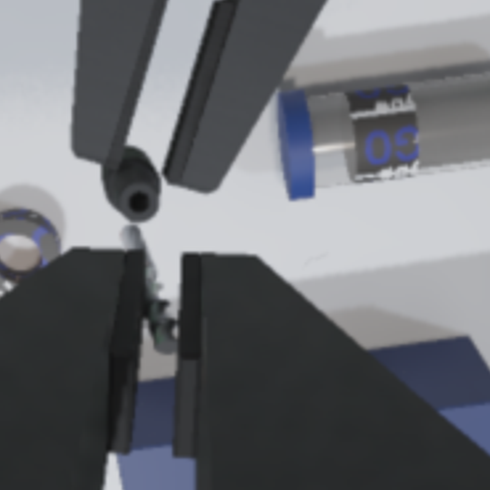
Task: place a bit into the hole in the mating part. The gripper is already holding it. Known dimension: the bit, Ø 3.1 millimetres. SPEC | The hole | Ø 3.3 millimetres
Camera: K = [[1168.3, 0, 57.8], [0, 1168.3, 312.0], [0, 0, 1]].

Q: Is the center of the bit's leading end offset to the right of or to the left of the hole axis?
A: Left
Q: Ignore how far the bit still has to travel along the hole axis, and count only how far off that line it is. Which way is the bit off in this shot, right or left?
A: It's off to the left.
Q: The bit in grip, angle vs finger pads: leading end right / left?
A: Left
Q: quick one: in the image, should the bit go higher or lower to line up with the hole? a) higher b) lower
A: a
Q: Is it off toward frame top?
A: No
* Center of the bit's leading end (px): [130, 234]
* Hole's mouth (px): [139, 202]
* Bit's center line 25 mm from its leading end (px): [144, 274]
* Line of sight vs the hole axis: 10.0°
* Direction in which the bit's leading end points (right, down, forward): [-0.01, -0.25, 0.97]
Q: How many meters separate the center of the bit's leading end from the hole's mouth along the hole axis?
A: Can't tell exactly when looking along the axis: about 0.0030 to 0.0220 m. A side view would help.
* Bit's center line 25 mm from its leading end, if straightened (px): [142, 274]
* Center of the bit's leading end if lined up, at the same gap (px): [144, 215]
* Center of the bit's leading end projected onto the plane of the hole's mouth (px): [126, 220]
